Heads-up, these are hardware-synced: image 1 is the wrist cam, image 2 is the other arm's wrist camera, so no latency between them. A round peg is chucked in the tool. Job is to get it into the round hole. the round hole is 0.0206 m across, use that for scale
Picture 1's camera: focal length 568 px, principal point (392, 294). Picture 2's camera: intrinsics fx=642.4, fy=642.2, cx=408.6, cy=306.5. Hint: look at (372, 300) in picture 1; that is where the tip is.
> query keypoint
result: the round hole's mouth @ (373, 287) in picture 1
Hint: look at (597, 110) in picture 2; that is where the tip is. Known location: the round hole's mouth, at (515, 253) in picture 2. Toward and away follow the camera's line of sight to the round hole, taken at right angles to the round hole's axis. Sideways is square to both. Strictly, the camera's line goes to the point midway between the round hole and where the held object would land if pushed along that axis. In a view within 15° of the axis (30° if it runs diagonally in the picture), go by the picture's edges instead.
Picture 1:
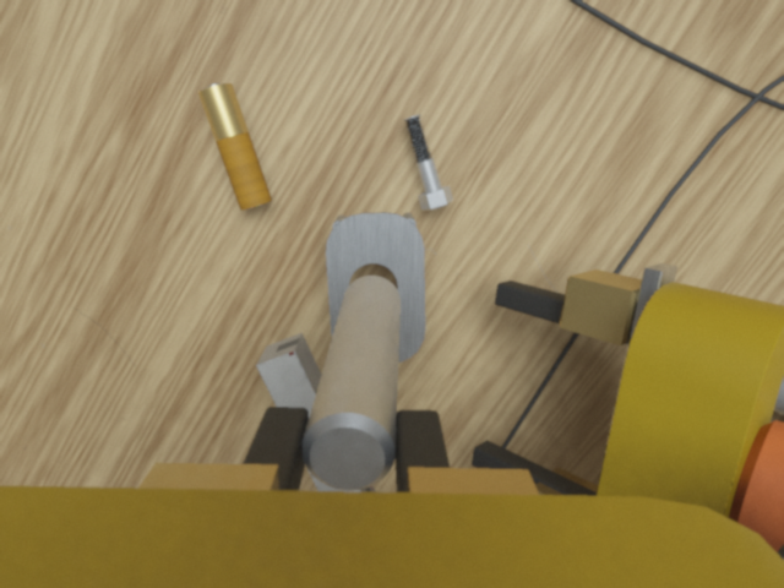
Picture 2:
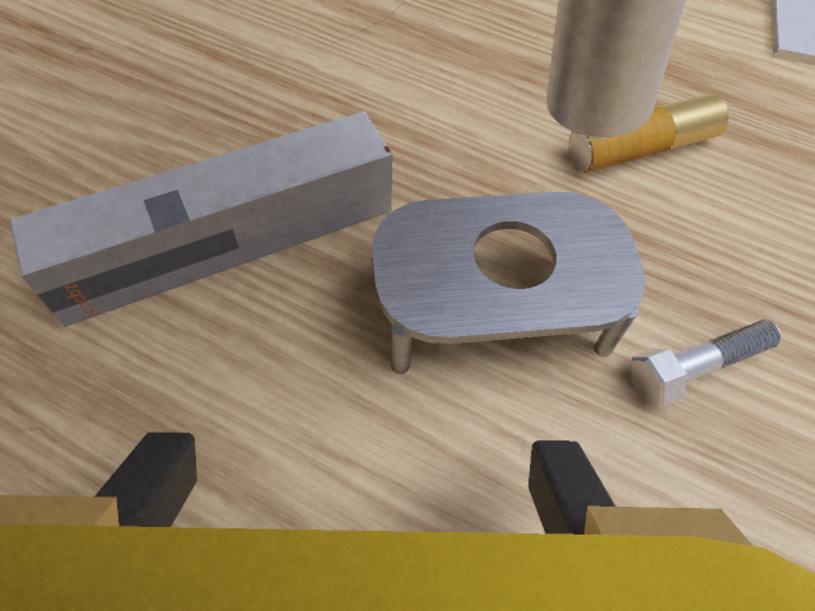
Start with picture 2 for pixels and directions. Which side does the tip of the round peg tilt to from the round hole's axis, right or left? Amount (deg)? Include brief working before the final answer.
Tip at (597, 110)
20 mm back along its center line: (618, 9)
If it were straight, that would be at (633, 11)
The difference has a component of 15.5 px left
At about 6.38 px/mm, that's 15.5 / 6.38 = 2.4 mm
Its tail end leans asin(2.4 / 20) = 7° that way, so its tip points right
So: Right, 7 deg
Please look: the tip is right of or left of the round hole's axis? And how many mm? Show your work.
Tip at (597, 110), round hole at (515, 253)
Gap along the axis ≈ 45.3 mm
Pushed straight in, it lands at (543, 253)
Its miss has a component of 27.4 px right
Scale that way ≈ 4.12 px/mm
Offset = 27.4 / 4.12 = 6.7 mm
So: Right, 6.7 mm
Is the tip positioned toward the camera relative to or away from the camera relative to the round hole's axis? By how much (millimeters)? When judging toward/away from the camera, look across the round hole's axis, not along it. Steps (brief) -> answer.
Picture 2: tip at (597, 110), round hole at (515, 253)
Picture 1: tip at (372, 300), round hole at (373, 287)
Let g be the gap along the axis, d the offset away from picture 2's camera, and s the offset to the right in picture 2
s ≈ 6.6 mm
In picture 2 it looks 29.7 mm out along the axis: 0.61 g + 0.79 d - 0.03 s = 29.7
In picture 1 it looks -0.1 mm across the axis (right is positive): -0.93 d + 0.37 s = -0.1
Solving: g = 45.5 mm, d = 2.7 mm
So: Away, 2.7 mm
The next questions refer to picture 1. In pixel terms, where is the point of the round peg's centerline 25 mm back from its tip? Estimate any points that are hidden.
(367, 331)
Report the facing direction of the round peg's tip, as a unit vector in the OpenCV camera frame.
[0.03, -0.37, 0.93]
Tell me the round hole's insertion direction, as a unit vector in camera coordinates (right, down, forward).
[-0.02, -0.26, 0.97]
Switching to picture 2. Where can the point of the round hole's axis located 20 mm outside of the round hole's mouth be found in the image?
(531, 200)
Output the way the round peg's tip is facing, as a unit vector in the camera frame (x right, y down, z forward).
[0.08, 0.55, 0.83]
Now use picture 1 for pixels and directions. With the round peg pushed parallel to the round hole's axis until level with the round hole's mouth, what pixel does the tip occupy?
(374, 270)
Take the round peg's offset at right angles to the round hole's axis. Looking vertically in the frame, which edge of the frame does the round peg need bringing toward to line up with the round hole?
The bottom edge
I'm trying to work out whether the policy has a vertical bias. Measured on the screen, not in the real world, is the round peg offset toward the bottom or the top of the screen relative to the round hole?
Top
